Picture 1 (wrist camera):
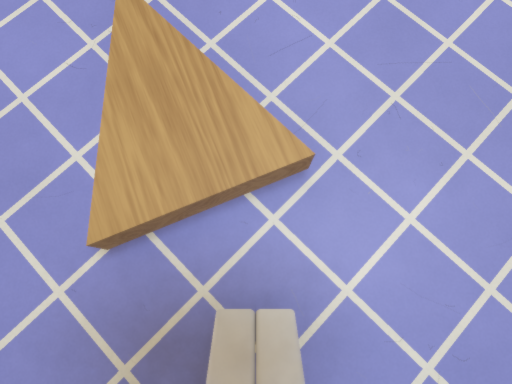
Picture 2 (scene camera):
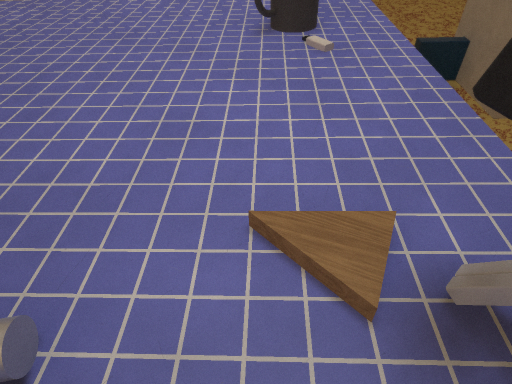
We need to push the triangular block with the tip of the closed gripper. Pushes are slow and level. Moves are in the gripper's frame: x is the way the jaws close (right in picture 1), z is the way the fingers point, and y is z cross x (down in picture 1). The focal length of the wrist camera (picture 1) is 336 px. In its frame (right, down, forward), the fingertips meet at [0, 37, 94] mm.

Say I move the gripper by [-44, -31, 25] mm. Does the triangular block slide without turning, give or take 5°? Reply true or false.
false

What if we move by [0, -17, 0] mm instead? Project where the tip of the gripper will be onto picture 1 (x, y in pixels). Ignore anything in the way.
[255, 275]
